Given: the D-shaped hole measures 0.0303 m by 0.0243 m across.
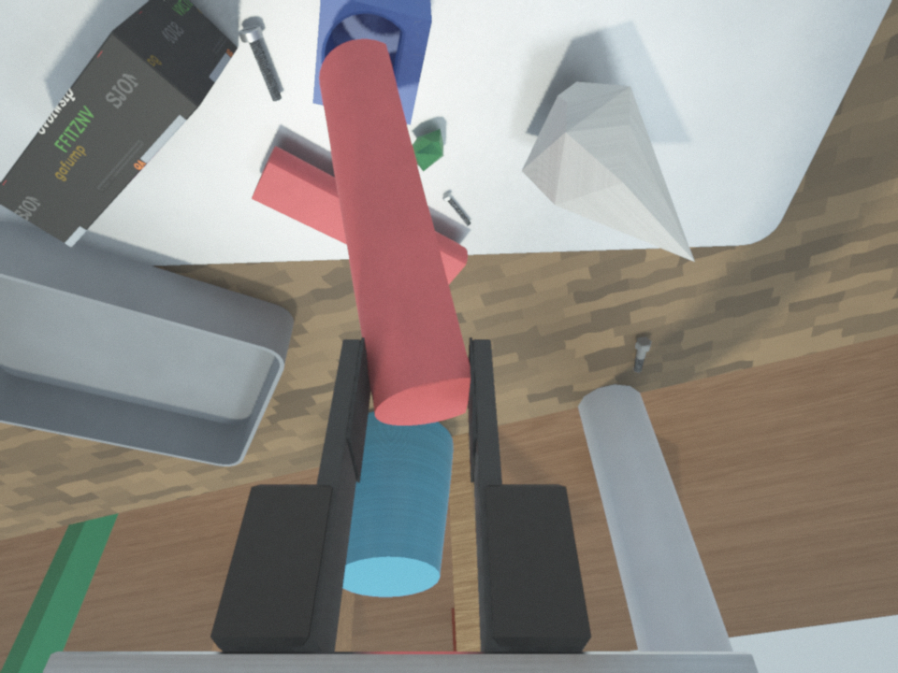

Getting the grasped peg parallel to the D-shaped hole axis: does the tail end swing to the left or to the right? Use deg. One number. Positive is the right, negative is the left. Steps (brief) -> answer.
Tip at (363, 79)
50 mm back along its center line: (389, 198)
If it were straight, that would be at (350, 154)
The difference has a component of 47.3 px to the right
At about 3.79 px/mm, that's 47.3 / 3.79 = 12.5 mm
Its tail end leans asin(12.5 / 50) = 14° that way, so its tip points to the left
Answer: -14
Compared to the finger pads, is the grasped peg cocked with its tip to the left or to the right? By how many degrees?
12° left
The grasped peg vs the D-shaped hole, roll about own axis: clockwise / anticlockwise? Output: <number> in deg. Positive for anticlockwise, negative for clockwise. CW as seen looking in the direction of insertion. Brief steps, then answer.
Across its tip, its midline runs from (329, 83) to (397, 75)
Matched to the D-shaped hole, that would run from (328, 76) to (396, 83)
So it's rolled about 14° anticlockwise
Answer: +14
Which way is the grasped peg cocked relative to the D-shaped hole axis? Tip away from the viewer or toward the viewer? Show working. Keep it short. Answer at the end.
Tip at (363, 79)
50 mm back along its center line: (389, 198)
If it were straight, that would be at (350, 154)
The difference has a component of 40.8 px away from the viewer
At about 3.32 px/mm, that's 40.8 / 3.32 = 12.3 mm
Its tail end leans asin(12.3 / 50) = 14° that way, so its tip points toward the viewer
Answer: Toward
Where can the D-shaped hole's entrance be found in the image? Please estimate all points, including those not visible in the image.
(369, 64)
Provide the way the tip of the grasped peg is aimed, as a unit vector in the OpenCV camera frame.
[-0.22, -0.87, 0.44]
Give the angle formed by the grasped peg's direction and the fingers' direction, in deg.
21
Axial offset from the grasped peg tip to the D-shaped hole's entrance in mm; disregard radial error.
13.4 mm
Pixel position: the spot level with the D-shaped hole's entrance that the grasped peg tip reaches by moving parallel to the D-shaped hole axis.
(366, 64)
